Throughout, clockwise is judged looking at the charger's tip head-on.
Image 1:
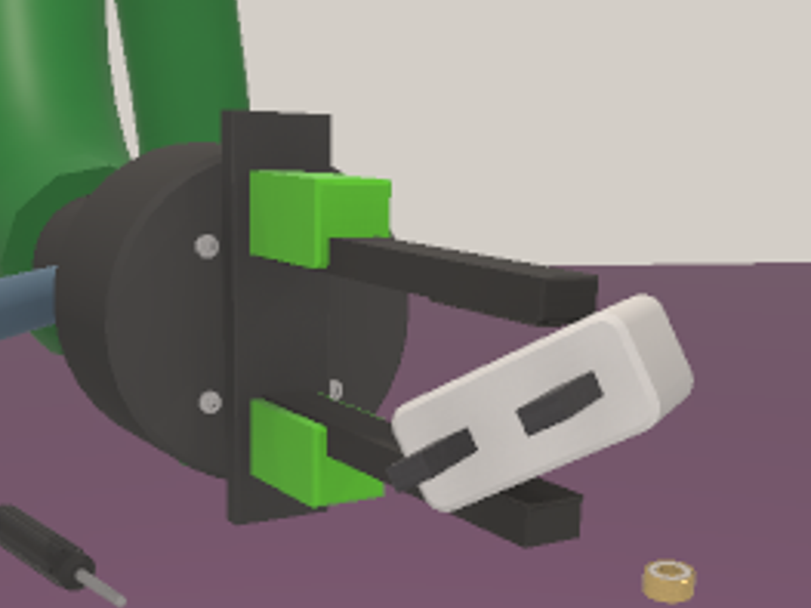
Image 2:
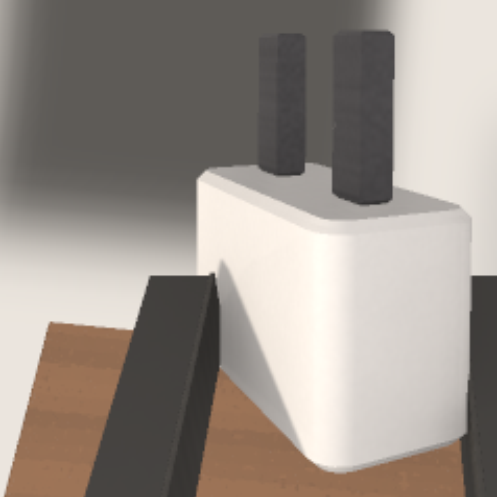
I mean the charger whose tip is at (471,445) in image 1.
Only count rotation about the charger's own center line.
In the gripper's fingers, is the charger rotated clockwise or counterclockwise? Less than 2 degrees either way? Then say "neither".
Counterclockwise
